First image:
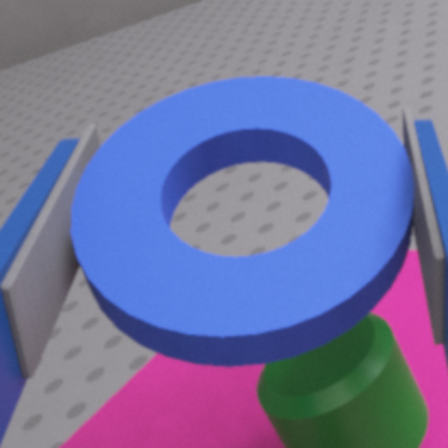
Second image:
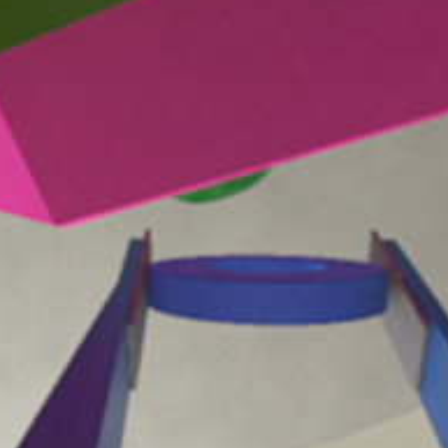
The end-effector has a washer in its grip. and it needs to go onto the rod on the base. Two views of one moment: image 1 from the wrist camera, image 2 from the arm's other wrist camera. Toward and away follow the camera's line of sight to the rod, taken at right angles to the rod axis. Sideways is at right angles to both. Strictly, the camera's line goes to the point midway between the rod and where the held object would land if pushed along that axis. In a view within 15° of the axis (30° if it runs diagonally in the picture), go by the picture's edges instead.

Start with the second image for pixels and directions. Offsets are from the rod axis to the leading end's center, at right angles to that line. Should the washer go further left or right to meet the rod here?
left
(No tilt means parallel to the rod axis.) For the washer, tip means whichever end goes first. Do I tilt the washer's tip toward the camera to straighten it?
Yes.
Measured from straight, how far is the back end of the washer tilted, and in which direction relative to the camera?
21°, toward the camera
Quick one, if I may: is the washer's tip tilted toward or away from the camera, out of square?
Away
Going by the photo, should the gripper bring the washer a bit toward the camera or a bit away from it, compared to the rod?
A bit toward the camera, 4 mm.
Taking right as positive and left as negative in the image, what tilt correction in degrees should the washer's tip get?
-20°
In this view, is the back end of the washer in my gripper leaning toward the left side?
Yes
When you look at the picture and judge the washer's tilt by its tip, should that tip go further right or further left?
The tip should go further left.
